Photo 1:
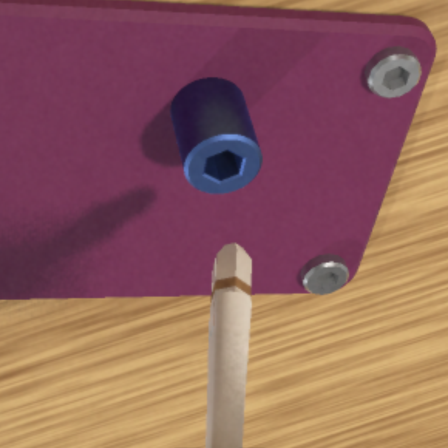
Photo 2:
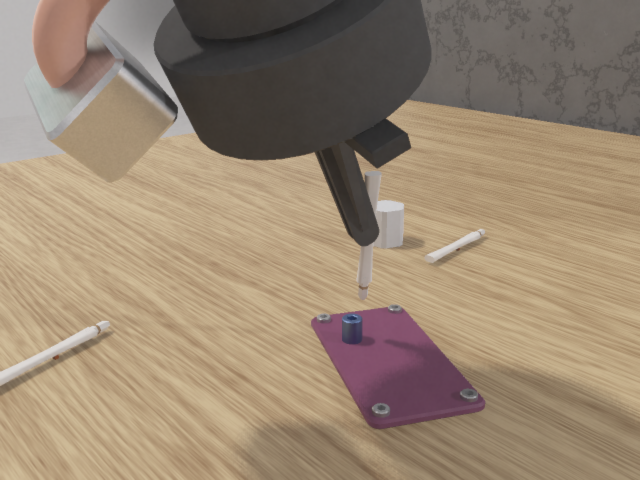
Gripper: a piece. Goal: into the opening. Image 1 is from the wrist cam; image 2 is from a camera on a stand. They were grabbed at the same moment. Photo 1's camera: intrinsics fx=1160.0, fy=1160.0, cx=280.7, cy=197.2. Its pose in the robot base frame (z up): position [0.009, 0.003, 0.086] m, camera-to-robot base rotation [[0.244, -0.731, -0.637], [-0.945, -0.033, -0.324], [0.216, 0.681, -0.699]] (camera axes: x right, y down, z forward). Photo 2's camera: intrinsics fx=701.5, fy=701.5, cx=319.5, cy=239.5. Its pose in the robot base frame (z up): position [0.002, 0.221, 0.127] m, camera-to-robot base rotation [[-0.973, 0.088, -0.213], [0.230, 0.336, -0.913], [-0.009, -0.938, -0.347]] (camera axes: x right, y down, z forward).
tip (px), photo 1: (232, 250)
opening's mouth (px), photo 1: (224, 167)
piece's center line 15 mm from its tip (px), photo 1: (228, 357)
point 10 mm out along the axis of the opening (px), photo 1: (242, 232)
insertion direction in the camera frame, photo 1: [-0.22, -0.68, 0.70]
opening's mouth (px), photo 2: (352, 317)
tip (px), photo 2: (362, 298)
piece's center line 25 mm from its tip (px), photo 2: (366, 248)
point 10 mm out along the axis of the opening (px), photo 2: (352, 295)
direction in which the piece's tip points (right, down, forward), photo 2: [-0.03, 0.84, 0.55]
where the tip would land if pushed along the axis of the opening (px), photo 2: (362, 315)
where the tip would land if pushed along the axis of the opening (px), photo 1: (219, 198)
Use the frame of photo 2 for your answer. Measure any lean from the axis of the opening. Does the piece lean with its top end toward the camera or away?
toward
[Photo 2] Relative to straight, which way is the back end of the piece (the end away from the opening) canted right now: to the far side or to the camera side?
Camera side
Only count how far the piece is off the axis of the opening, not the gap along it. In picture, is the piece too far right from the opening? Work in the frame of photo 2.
Yes
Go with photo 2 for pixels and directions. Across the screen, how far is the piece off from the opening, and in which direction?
4.3 mm to the right
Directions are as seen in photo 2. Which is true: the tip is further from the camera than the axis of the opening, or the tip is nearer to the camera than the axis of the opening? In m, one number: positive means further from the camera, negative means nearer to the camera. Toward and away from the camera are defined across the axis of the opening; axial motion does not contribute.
0.0017
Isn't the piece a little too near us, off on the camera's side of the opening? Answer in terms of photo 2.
No
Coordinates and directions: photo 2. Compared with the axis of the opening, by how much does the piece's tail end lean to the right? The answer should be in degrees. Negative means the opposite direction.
3
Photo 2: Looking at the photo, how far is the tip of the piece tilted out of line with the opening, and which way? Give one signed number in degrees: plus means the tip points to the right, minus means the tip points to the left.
-3°
